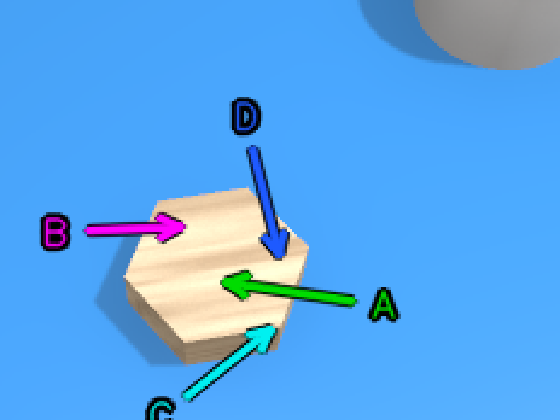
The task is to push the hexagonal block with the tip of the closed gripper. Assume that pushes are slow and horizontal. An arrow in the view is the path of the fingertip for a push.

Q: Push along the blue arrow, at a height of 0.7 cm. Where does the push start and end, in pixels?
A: From (252, 149) to (279, 254)

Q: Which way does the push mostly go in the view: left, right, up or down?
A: down

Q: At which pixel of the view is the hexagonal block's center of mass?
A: (216, 275)

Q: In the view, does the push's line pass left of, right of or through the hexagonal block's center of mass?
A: Right of it

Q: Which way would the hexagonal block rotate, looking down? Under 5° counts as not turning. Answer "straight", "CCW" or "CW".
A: CW
